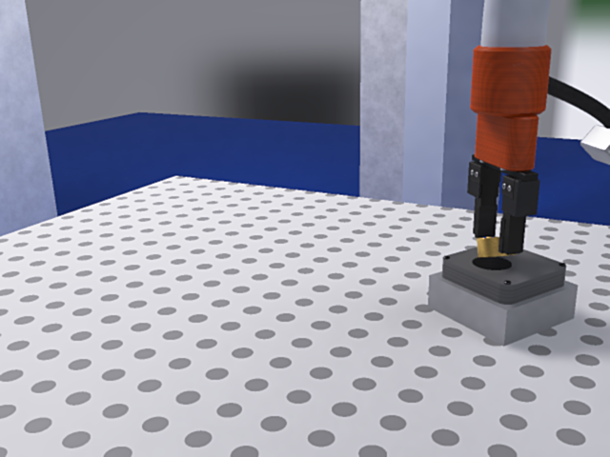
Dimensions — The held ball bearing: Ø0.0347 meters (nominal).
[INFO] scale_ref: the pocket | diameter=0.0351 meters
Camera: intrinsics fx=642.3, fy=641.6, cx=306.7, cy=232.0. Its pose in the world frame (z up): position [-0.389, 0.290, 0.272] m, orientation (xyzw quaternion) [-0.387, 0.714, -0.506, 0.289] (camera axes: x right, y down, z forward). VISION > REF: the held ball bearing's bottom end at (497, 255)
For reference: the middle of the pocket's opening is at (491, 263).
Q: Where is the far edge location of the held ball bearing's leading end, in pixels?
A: (498, 254)
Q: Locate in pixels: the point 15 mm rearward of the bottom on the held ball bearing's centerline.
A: (496, 239)
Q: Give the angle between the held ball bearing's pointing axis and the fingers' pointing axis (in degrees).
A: 20 deg
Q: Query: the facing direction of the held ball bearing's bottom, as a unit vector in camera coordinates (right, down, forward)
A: [0.08, 1.00, -0.02]
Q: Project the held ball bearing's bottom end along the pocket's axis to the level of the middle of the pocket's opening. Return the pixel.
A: (496, 262)
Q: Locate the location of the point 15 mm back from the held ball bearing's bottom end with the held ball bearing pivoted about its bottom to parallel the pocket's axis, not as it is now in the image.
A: (498, 240)
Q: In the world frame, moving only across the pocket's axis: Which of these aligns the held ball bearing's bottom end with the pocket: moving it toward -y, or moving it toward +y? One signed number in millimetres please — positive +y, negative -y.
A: +4.8
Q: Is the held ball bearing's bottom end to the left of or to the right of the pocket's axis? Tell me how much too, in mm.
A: Right, 4.4 mm
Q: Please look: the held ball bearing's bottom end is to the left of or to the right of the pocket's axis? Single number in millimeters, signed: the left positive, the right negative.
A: -4.4
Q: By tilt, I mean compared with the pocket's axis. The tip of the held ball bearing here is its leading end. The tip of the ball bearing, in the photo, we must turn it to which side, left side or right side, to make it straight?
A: left
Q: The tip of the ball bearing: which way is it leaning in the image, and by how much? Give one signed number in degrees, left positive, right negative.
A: -9°
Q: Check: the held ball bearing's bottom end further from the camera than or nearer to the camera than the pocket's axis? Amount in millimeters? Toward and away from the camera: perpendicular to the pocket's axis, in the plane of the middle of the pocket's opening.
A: Unclear from this view: somewhere between 1.0 mm nearer and 10.0 mm further. A closer look or another angle would help.
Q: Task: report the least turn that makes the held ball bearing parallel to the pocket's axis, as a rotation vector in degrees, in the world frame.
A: [-8, -19, 0]
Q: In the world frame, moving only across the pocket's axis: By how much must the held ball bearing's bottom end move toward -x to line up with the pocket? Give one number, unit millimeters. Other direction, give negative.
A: -1.6
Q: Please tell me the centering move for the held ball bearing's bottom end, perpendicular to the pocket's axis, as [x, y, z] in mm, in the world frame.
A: [1.6, 4.8, 0.0]
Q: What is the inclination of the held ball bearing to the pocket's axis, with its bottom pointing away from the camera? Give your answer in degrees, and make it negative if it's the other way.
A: -18
